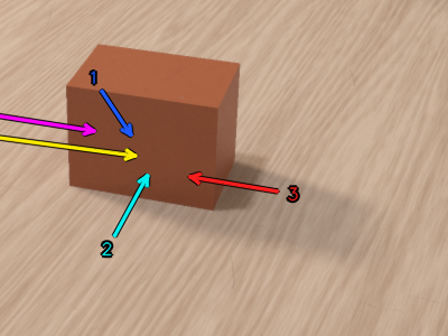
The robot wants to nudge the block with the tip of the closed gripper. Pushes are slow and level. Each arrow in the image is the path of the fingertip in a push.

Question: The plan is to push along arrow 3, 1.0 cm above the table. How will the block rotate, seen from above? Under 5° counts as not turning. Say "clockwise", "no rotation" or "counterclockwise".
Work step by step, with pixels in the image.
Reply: The push goes from [277, 191] to [190, 176].
In the image, it goes mostly left.
The center of mass is at [154, 125]. Projected to the push's height, it's at [153, 151].
The push's line passes below the center of mass.
Pushing left, below the center of mass, turns it clockwise.
Answer: clockwise
